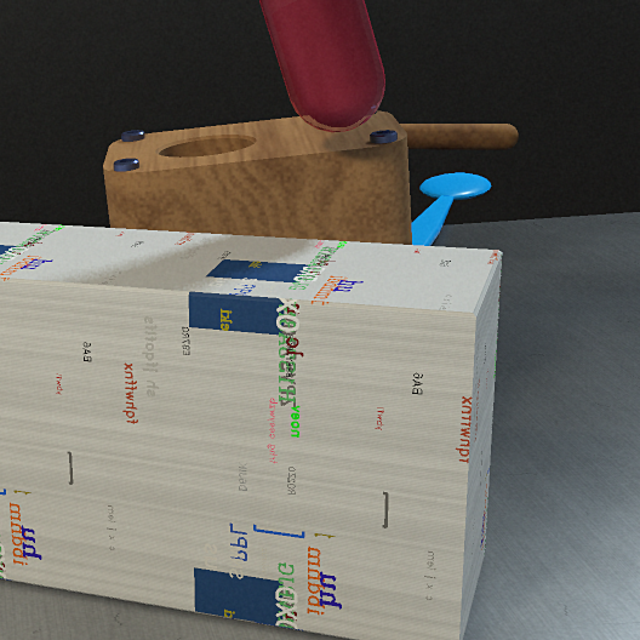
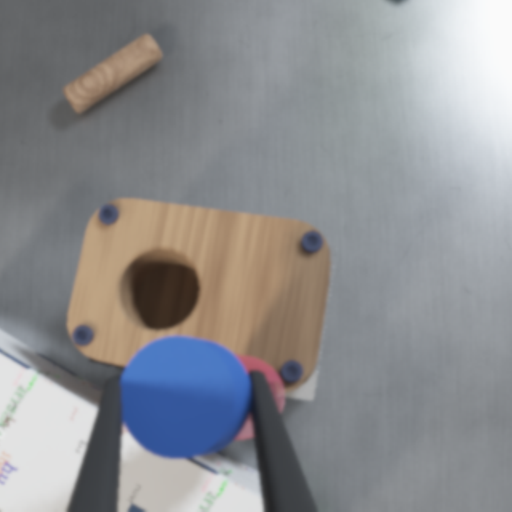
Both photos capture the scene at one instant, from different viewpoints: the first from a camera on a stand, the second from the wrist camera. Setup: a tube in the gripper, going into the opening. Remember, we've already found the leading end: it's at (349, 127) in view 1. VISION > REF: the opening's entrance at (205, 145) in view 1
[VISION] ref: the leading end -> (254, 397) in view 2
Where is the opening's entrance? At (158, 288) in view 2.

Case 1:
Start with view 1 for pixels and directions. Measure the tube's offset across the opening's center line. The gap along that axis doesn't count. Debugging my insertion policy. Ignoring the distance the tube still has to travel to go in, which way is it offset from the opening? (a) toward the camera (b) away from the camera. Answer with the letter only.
a
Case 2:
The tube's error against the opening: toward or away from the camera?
Toward
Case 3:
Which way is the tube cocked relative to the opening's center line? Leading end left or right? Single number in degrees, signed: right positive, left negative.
+12
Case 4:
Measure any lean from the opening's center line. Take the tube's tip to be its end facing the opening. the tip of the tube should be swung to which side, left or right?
left
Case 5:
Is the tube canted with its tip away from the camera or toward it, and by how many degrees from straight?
Tip away from the camera, 4°
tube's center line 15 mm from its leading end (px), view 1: (328, 58)
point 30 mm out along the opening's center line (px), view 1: (192, 9)
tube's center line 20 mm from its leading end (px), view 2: (226, 397)
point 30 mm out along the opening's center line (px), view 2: (130, 267)
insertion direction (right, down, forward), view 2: [0.22, 0.38, 0.90]
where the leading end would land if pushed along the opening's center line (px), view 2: (256, 397)
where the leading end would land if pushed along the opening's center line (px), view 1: (350, 151)
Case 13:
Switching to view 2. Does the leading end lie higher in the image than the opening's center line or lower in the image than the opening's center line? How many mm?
29 mm lower
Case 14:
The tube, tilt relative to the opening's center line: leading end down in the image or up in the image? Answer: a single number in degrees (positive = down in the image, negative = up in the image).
-1
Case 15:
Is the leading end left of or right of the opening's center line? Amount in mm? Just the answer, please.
24 mm right
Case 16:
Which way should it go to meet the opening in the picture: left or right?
Left
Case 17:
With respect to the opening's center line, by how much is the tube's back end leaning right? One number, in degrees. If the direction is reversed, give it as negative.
-13
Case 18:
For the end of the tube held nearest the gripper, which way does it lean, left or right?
left
